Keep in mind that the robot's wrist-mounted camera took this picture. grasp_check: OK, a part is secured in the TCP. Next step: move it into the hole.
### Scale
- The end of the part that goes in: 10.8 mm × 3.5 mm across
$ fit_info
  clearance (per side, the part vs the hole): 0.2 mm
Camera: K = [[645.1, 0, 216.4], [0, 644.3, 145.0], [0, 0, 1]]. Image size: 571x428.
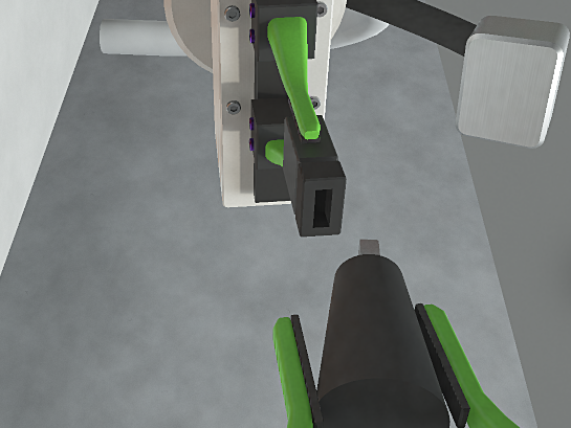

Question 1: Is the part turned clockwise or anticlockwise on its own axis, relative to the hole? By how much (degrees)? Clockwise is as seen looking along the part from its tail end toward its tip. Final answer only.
0.9 degrees anticlockwise
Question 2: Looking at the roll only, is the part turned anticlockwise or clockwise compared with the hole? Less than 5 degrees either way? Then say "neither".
neither
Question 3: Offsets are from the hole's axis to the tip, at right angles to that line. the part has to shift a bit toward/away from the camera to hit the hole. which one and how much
away, 5.2 mm
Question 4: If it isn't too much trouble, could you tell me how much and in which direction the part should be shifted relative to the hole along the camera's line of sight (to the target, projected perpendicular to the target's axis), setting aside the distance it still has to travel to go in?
5.2 mm away from the camera
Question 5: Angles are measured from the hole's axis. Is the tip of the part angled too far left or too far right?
Too far right
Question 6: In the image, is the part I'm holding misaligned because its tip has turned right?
Yes
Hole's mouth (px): (322, 208)
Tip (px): (366, 258)
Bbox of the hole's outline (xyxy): [312, 189, 332, 227]
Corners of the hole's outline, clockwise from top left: (315, 190), (332, 189), (329, 226), (312, 227)
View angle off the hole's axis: 41.2 degrees
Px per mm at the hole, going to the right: 4.4
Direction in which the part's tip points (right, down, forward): [0.13, -0.57, 0.81]
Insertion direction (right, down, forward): [-0.06, -0.55, 0.83]
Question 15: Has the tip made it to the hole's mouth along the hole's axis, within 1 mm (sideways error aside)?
No
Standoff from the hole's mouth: 23.6 mm
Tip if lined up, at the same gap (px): (346, 284)
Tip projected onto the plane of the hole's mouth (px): (339, 185)
